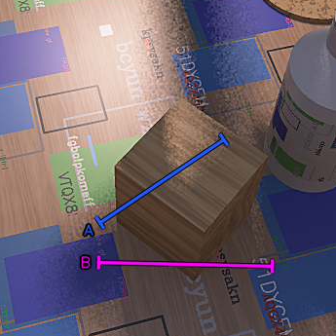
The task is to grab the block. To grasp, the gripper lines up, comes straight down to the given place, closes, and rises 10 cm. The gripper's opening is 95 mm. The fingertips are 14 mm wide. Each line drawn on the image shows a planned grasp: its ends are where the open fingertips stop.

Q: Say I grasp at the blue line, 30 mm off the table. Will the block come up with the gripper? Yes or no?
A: Yes
